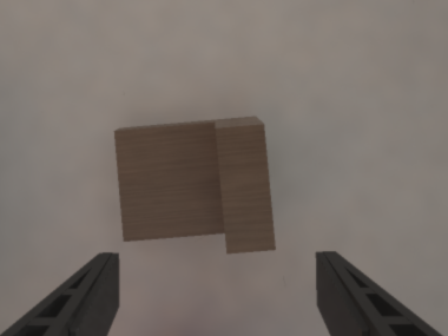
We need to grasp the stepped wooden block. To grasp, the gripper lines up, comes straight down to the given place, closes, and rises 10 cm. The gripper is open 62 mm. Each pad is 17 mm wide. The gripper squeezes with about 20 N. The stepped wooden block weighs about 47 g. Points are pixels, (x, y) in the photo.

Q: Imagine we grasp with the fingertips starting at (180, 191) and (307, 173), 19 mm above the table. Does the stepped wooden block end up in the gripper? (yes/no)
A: yes
